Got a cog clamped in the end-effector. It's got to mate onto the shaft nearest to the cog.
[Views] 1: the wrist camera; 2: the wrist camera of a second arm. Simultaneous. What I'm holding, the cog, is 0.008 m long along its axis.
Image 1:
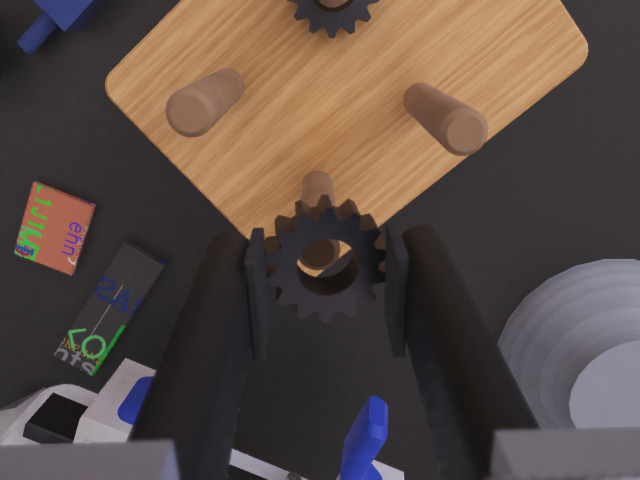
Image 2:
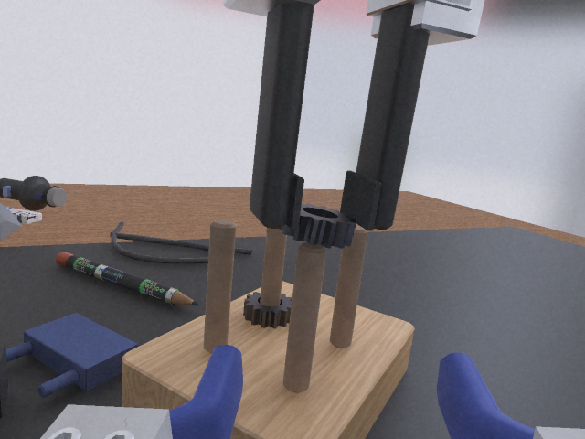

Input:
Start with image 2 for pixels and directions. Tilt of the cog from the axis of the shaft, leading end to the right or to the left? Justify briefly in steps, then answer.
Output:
Leading end at x=315, y=235
10 mm back along its center line: x=321, y=205
If it were straight, that would be at x=318, y=205
The difference has a component of 3.2 px to the right
At about 3.16 px/mm, that's 3.2 / 3.16 = 1.0 mm
Its rear end leans asin(1.0 / 10) = 6° that way, so its leading end points to the left
So: left
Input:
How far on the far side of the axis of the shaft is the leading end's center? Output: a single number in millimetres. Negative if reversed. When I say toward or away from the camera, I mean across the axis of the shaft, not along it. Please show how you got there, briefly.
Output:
Image 2: leading end at x=315, y=235, shaft at x=312, y=245
Image 1: leading end at x=323, y=251, shaft at x=318, y=252
Let g be the gap along the axis, d the offset away from image 2's camera, and s the offset to the right in image 2
s ≈ 0.4 mm
In image 2 it looks 3.4 mm out along the axis: 0.96 g + 0.28 d = 3.4
In image 1 it looks -0.2 mm out along the axis: 0.38 g - 0.85 d + 0.36 s = -0.2
Solving: g = 3.0 mm, d = 1.8 mm
So: 1.8
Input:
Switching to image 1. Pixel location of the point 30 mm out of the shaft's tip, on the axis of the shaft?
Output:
x=318, y=324
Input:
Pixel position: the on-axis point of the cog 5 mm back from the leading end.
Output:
x=326, y=261
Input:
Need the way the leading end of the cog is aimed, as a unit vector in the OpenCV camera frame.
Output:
[-0.10, -0.39, 0.91]
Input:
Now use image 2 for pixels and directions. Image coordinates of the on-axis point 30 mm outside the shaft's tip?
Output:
x=323, y=151
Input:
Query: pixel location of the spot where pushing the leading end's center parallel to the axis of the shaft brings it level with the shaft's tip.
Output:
x=314, y=244
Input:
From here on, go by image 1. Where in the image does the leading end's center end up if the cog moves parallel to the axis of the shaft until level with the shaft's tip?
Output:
x=323, y=245
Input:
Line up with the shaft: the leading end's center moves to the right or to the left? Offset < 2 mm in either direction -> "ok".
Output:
ok
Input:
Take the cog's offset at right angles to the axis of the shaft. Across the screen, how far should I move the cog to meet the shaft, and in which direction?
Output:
1.1 mm to the left
